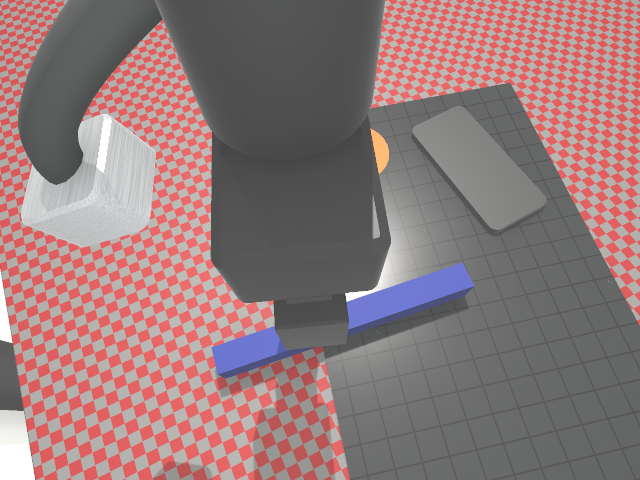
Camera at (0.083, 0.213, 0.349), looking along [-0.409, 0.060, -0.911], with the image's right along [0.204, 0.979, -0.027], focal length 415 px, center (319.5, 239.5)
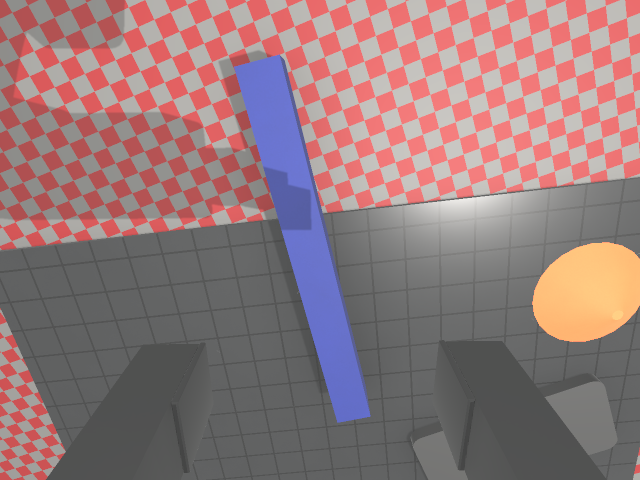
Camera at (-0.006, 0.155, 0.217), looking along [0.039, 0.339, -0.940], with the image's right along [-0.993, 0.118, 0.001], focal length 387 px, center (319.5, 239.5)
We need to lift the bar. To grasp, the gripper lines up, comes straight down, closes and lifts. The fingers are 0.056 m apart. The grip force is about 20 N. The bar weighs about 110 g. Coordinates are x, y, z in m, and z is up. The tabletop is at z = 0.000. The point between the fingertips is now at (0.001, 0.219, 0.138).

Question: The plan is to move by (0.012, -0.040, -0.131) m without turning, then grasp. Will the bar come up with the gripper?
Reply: Yes.
